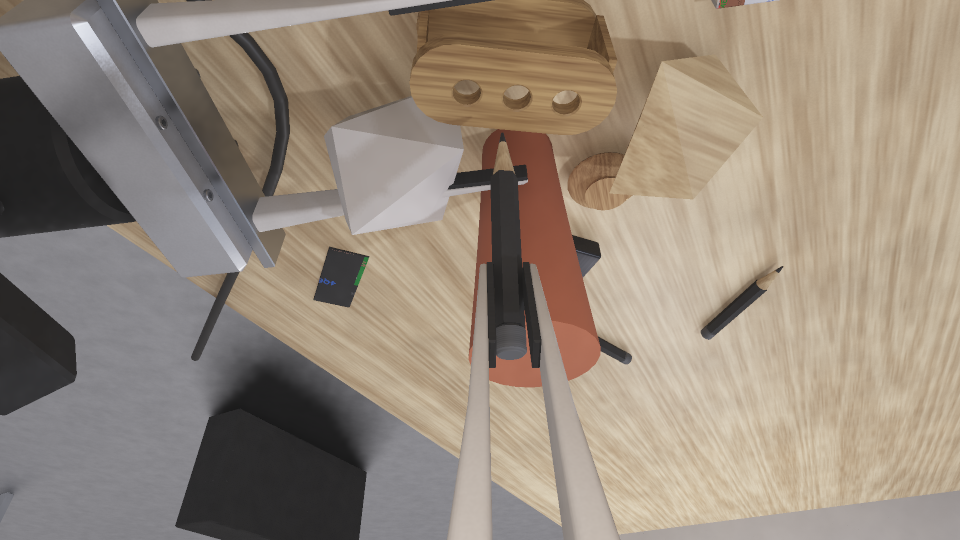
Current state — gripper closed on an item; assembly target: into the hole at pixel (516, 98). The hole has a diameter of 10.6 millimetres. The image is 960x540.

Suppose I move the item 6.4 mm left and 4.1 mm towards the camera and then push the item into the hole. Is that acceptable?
Not yet. That move goes the wrong way. Swing the item's tail end 10° towards the camera, pivoting on its leading end. Shift the item 6.4 mm right and 4.1 mm towards the camera. Then slide it straight in.
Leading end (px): (502, 133)
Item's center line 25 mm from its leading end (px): (504, 187)
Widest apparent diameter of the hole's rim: 28 px
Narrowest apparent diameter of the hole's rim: 24 px
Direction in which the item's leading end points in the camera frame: [-0.01, -0.87, 0.49]
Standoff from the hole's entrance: 14.6 mm
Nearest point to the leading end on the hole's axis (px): (519, 122)
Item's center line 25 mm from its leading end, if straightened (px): (505, 179)
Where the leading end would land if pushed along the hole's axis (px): (500, 109)
